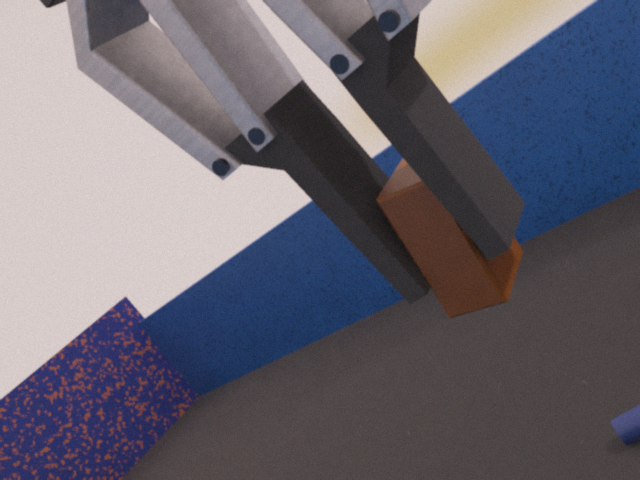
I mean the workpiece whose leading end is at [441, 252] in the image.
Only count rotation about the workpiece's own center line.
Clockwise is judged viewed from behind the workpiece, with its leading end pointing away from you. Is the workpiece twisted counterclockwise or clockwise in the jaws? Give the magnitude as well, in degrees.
Counterclockwise, 11 deg
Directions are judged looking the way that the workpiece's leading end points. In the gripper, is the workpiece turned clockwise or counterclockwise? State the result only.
Counterclockwise
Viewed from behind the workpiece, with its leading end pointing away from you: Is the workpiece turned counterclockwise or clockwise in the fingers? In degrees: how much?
Counterclockwise, 11 deg
